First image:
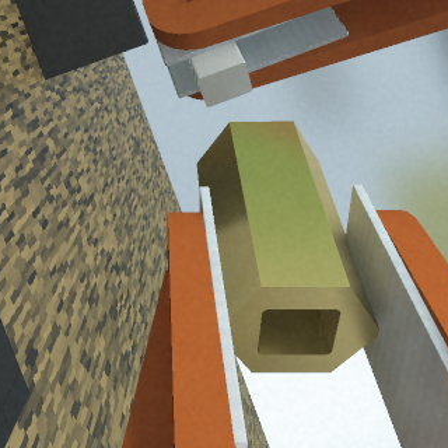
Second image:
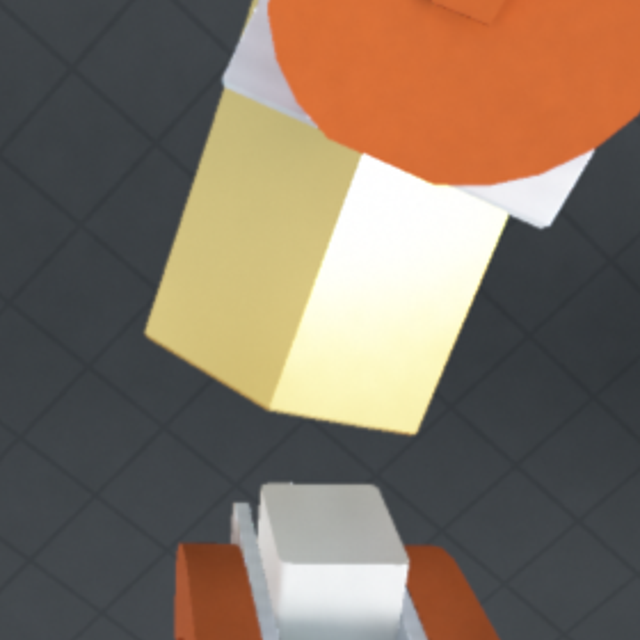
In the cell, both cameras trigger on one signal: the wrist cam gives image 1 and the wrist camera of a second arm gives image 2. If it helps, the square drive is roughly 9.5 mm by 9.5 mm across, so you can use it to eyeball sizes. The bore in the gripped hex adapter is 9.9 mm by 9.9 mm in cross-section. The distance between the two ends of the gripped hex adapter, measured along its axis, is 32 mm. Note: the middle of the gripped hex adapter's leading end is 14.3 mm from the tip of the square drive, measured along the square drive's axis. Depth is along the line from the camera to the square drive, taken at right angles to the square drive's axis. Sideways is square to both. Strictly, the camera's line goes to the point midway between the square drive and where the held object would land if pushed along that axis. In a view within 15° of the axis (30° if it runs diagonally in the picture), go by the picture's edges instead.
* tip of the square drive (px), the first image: (225, 85)
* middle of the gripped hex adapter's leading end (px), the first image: (257, 161)
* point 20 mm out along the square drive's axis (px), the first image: (265, 175)
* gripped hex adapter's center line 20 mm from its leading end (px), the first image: (279, 256)
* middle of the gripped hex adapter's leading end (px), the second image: (279, 362)
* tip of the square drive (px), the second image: (330, 522)
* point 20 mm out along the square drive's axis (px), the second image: (356, 291)
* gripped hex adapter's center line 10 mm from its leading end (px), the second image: (327, 234)
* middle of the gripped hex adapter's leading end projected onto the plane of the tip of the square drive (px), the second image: (266, 521)
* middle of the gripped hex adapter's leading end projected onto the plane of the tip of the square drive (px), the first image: (230, 100)
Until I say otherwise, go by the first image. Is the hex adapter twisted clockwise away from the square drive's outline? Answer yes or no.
Yes
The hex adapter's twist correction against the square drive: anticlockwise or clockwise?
The twist correction is anticlockwise.
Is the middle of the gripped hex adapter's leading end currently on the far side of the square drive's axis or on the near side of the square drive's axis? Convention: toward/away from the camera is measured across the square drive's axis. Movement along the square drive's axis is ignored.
far side
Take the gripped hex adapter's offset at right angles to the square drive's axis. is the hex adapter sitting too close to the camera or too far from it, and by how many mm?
too far from the camera, 4.9 mm
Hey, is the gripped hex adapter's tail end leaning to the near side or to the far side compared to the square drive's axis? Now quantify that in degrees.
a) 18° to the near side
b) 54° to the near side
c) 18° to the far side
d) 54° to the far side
a
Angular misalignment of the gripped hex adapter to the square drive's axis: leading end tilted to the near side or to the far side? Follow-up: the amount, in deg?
far side, 18°
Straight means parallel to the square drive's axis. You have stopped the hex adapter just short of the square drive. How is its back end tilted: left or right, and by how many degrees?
Left, 7°
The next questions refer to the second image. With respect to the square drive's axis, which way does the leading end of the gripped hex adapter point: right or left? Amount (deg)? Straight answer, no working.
left, 14°
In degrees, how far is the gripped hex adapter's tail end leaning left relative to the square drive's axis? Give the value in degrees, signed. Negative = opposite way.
-14
